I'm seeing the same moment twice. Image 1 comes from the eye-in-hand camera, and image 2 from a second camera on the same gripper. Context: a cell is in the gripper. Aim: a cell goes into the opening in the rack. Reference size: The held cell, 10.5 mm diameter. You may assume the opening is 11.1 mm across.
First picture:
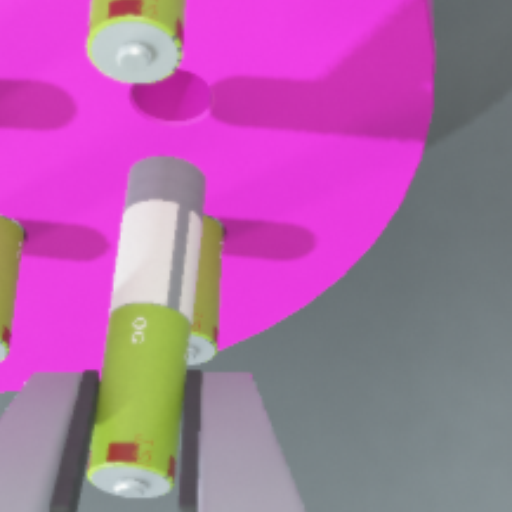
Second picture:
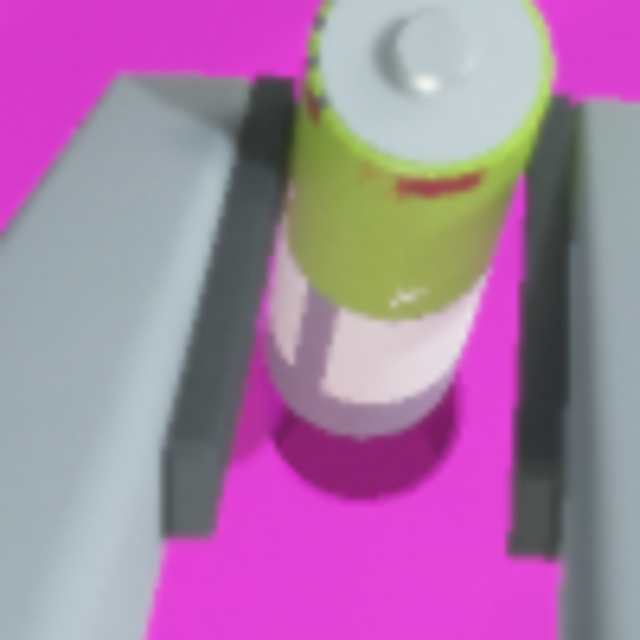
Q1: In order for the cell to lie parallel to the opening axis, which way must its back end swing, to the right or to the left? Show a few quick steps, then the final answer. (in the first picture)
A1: Leading end at x=168, y=177
30 mm back along its center line: x=143, y=378
If it were straight, that would be at x=155, y=375
The difference has a component of 11.6 px to the left
At about 8.09 px/mm, that's 11.6 / 8.09 = 1.4 mm
Its back end leans asin(1.4 / 30) = 3° that way, so its leading end points to the right
Answer: right

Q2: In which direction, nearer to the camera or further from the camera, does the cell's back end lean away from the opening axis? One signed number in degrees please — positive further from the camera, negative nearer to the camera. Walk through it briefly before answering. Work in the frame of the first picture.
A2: Leading end at x=168, y=177
30 mm back along its center line: x=143, y=378
If it were straight, that would be at x=155, y=375
The difference has a component of 4.1 px further from the camera
At about 3.83 px/mm, that's 4.1 / 3.83 = 1.1 mm
Its back end leans asin(1.1 / 30) = 2° that way, so its leading end points nearer to the camera
Answer: 2
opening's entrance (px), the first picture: x=172, y=98
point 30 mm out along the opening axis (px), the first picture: x=159, y=282
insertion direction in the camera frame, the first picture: [0.04, -0.89, 0.45]
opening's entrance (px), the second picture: x=360, y=403
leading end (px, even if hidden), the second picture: x=360, y=344
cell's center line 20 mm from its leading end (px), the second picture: x=388, y=231
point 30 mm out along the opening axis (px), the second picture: x=369, y=262
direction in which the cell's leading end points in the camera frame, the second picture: [-0.13, 0.32, 0.94]
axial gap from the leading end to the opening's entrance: 13.4 mm
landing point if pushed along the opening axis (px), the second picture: x=357, y=402
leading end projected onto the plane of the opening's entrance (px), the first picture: x=173, y=98
